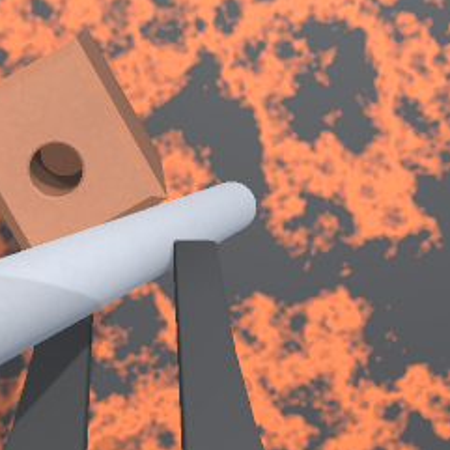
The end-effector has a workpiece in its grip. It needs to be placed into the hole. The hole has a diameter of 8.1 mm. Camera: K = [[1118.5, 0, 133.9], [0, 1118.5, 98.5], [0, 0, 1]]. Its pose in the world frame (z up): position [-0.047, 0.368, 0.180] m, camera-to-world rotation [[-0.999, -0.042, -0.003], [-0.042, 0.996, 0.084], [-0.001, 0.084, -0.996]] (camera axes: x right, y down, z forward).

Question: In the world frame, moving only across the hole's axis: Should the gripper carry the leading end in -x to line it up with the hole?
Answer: no
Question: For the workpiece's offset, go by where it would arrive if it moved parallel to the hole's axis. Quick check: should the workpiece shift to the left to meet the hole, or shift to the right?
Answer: It should shift to the left.
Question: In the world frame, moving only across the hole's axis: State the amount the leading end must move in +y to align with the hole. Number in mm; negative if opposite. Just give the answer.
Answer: -2.4
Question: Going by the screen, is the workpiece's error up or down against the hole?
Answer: The error is down on the screen.
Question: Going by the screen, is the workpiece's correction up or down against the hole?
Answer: The correction is up on the screen.
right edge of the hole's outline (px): [82, 170]
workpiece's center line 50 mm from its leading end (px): [125, 253]
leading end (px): [232, 206]
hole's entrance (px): [55, 170]
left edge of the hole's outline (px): [28, 170]
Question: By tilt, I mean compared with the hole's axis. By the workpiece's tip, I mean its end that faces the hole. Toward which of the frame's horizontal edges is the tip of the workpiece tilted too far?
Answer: Toward the bottom edge
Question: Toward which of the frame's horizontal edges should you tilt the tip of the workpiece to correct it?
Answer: Toward the top edge
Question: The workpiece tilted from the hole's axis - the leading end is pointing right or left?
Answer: right
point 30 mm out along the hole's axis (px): [38, 206]
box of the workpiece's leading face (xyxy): [208, 181, 256, 230]
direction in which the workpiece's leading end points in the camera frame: [0.29, 0.00, 0.96]
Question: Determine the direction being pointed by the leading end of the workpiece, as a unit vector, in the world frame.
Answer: [-0.30, 0.07, -0.95]
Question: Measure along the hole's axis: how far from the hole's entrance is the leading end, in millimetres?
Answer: Unclear when looking along the axis: about 5 to 23 mm. A side view would help.
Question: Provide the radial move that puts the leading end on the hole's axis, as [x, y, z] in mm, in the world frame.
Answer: [25.8, -2.4, 0.0]
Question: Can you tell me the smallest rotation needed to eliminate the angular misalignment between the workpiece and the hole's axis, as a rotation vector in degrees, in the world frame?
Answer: [-4, -17, 0]
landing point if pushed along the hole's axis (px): [226, 193]
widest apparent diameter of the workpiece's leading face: 49 px
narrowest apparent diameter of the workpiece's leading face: 48 px
